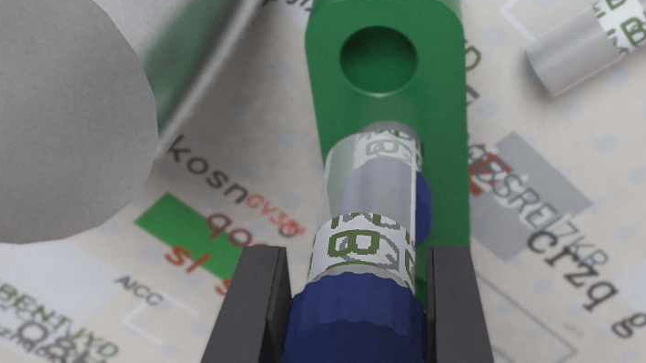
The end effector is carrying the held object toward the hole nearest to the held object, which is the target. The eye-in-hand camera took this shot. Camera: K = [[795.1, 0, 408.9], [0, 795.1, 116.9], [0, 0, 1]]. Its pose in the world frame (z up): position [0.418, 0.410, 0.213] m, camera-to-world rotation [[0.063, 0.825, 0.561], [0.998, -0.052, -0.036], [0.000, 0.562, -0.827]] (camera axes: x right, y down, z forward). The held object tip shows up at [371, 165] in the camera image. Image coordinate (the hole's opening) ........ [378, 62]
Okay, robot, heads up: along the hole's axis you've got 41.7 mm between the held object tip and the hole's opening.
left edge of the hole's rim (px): [339, 59]
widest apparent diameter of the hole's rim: 78 px
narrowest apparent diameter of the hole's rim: 67 px
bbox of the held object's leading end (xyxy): [330, 133, 411, 195]
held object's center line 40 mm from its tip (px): [356, 329]
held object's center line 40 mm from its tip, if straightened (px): [360, 325]
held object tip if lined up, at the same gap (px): [371, 169]
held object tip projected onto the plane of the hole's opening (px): [378, 58]

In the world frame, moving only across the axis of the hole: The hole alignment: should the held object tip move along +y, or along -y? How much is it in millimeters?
0.0 mm

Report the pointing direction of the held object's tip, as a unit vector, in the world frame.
[-0.02, 0.02, -1.00]

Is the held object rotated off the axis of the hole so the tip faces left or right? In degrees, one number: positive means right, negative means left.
1

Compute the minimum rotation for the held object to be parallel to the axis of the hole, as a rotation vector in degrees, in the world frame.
[-1, -1, 0]

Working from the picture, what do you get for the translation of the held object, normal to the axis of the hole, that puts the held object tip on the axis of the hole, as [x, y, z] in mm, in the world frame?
[1.1, 0.0, 0.0]

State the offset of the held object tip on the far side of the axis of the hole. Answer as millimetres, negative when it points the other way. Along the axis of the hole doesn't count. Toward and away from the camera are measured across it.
-1.1

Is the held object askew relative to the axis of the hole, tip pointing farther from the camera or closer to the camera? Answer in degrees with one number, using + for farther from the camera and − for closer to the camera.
-1

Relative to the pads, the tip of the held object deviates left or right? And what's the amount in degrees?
right, 1°
